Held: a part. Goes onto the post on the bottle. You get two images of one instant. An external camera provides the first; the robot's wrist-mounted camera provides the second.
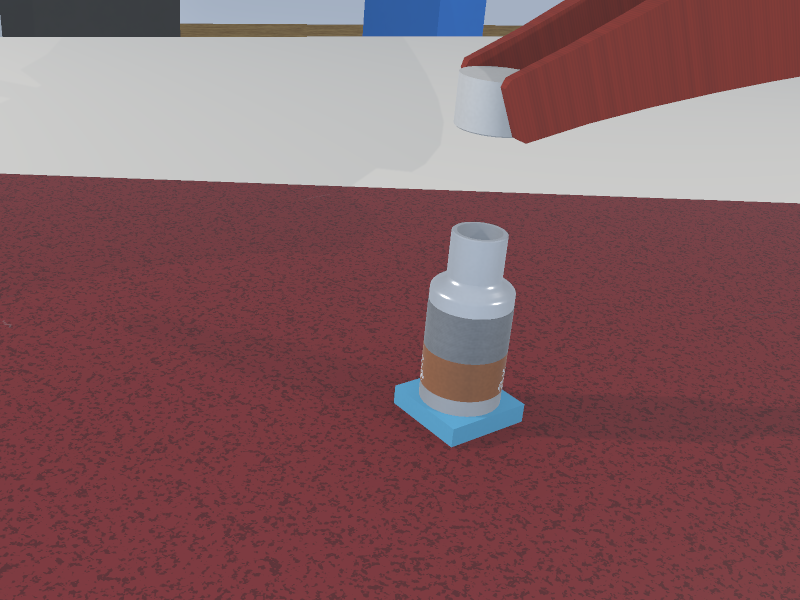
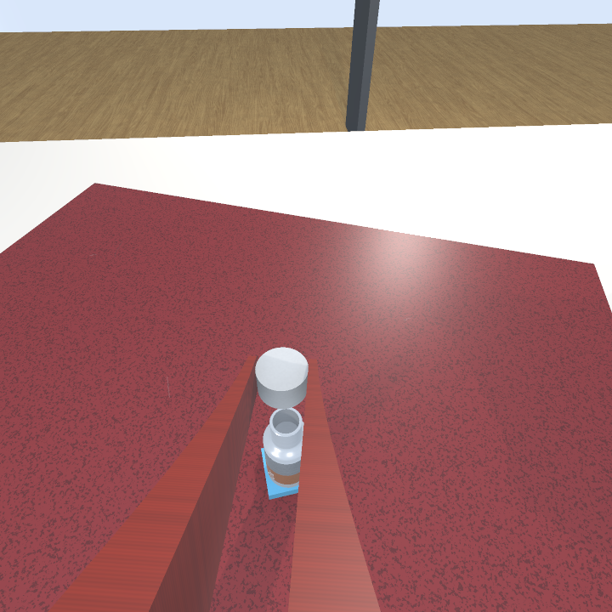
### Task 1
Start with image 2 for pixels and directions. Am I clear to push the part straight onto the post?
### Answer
Yes. It's lined up and straight, so slide it straight on.
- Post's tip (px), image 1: (480, 231)
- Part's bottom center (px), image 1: (494, 127)
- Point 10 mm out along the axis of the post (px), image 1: (485, 188)
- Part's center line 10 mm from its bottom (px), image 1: (500, 80)
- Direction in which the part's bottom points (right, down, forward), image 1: [-0.08, 0.91, 0.42]
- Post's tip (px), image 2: (285, 421)
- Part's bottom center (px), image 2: (282, 387)
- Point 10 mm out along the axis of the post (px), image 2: (285, 407)
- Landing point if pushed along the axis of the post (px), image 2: (284, 420)
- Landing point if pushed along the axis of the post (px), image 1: (480, 232)
